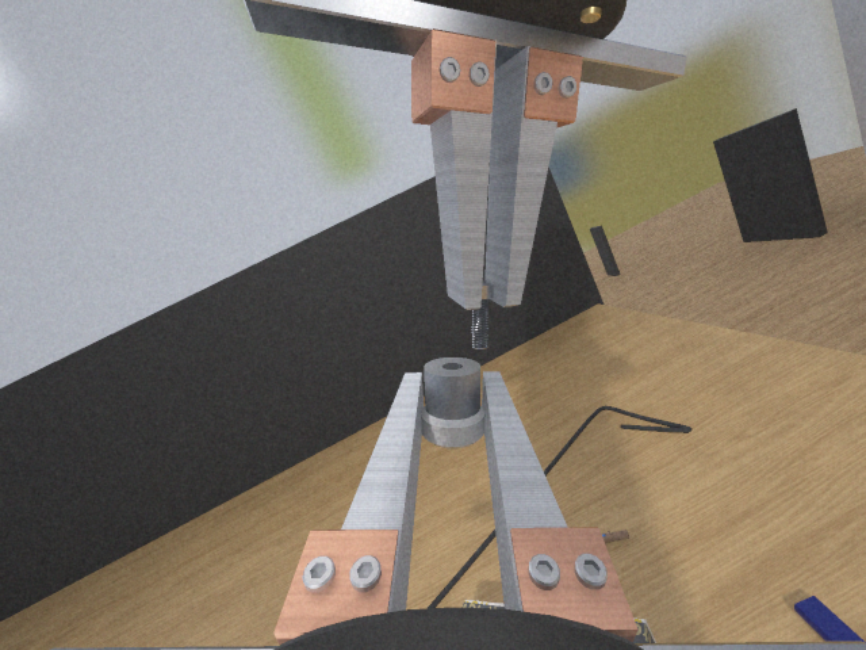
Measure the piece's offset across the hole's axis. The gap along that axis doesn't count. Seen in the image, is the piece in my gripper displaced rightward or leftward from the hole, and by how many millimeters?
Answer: Rightward, 9.5 mm
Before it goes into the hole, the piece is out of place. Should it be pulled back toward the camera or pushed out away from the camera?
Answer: Pulled back
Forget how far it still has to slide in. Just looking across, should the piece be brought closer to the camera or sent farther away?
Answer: closer
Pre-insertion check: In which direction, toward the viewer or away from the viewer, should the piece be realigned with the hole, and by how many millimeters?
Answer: Toward the viewer, 17.3 mm
